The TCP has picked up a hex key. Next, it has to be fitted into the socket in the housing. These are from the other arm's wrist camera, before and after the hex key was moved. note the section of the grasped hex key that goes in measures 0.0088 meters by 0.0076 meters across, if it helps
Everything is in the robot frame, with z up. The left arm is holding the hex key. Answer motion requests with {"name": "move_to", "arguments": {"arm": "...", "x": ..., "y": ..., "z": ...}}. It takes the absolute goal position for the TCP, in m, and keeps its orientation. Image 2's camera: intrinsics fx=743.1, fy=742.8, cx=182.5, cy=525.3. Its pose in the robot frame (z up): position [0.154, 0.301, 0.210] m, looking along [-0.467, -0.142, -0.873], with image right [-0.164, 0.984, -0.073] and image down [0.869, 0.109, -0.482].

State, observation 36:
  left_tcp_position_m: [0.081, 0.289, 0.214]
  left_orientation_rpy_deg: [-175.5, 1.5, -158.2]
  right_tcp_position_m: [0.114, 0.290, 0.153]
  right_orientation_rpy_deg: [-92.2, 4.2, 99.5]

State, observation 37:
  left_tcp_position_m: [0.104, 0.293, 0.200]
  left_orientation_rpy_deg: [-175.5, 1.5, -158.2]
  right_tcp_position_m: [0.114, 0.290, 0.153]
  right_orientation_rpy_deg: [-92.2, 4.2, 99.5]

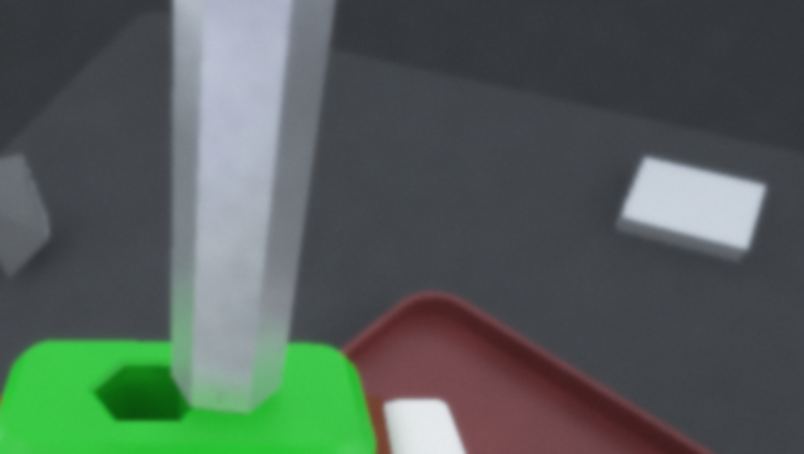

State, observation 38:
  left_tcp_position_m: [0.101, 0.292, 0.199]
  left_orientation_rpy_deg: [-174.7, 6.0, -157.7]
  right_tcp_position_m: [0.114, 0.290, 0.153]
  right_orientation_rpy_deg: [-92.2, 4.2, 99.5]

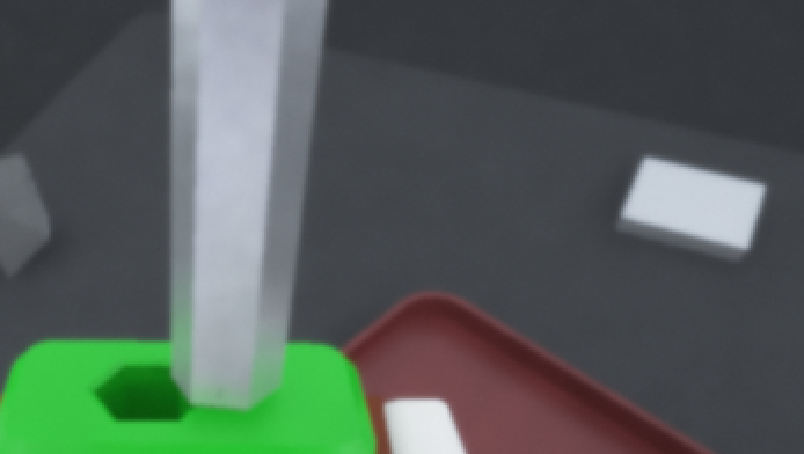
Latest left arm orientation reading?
[-174.7, 6.0, -157.7]
